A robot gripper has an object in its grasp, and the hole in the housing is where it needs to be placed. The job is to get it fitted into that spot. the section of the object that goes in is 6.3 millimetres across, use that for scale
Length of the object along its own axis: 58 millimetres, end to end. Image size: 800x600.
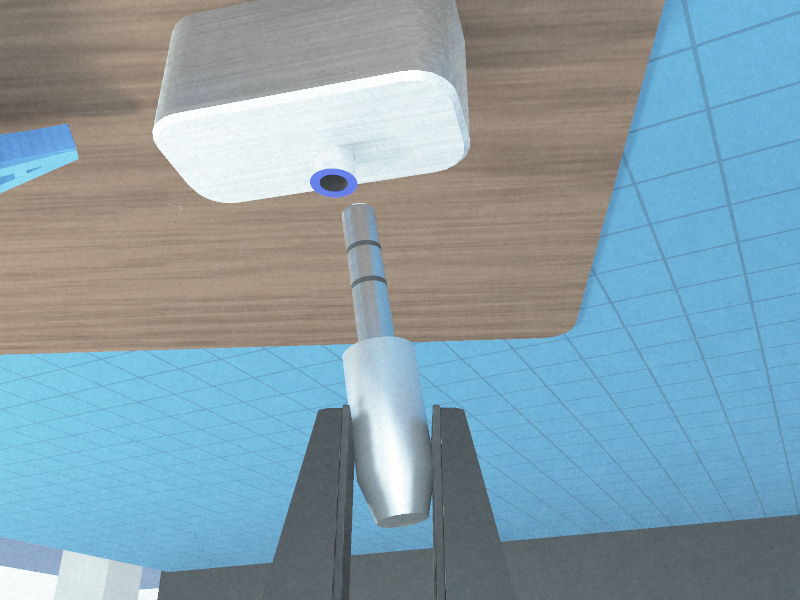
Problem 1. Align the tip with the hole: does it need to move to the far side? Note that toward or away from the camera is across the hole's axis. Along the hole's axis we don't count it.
yes
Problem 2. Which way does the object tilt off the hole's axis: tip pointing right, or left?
left
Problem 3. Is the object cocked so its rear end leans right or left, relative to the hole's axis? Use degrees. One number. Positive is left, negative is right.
-8
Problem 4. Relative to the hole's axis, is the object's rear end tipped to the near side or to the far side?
near side
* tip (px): x=358, y=209
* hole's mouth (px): x=333, y=183
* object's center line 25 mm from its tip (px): x=374, y=327
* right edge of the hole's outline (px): x=348, y=183
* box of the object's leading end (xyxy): [346, 202, 369, 217]
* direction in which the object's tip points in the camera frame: [-0.14, -0.86, 0.49]
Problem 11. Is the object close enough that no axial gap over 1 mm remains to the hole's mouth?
no
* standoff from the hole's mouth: 2.5 cm
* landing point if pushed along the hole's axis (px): x=361, y=108
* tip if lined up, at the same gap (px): x=328, y=276
